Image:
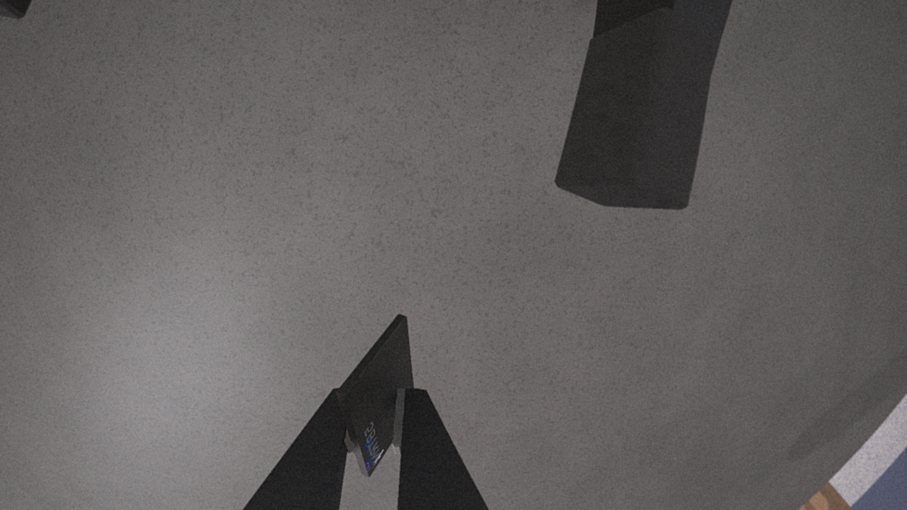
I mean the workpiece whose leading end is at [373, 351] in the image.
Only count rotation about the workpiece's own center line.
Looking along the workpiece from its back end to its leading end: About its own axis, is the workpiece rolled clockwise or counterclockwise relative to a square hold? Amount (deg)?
counterclockwise, 25°
